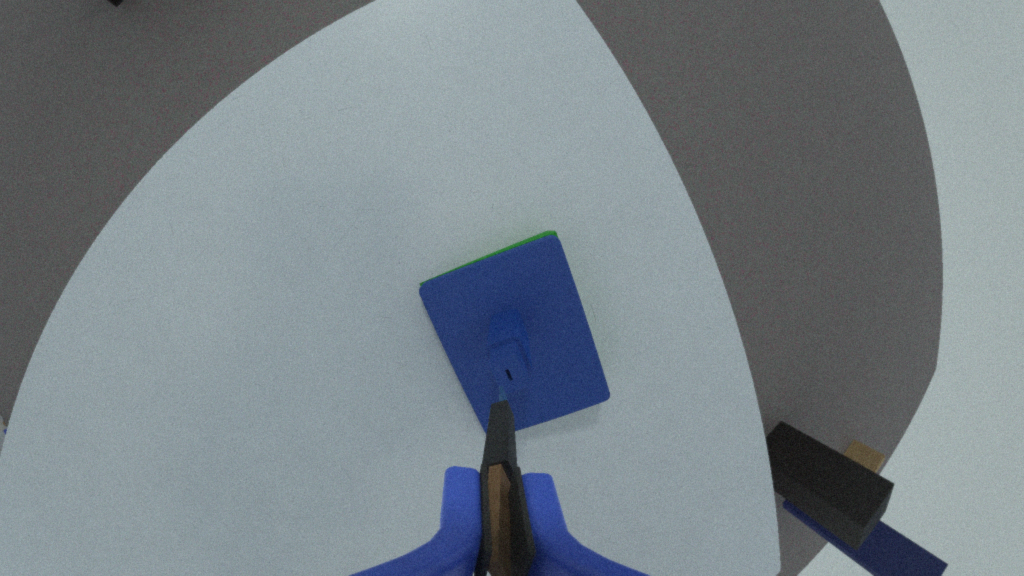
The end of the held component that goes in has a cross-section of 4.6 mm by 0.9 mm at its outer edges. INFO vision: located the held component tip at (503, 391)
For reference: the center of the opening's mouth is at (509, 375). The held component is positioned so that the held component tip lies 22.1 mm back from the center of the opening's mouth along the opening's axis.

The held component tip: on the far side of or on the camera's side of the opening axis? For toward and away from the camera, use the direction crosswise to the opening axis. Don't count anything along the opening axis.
Camera's side
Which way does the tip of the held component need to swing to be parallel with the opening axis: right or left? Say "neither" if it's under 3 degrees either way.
neither
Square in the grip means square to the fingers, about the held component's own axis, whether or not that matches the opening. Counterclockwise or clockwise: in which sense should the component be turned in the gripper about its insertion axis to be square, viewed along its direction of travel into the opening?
Clockwise
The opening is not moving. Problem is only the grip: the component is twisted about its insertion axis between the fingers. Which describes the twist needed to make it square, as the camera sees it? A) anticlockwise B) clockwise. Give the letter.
B
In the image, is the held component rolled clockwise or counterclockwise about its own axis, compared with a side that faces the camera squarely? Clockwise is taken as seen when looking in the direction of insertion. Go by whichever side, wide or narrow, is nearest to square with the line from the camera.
Counterclockwise
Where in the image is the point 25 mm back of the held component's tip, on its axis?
(501, 437)
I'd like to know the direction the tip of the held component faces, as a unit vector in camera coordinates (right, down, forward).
[-0.01, -0.25, 0.97]
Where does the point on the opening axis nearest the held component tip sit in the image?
(508, 405)
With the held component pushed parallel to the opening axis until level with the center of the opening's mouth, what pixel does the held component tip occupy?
(504, 362)
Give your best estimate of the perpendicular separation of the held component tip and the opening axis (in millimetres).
5.6
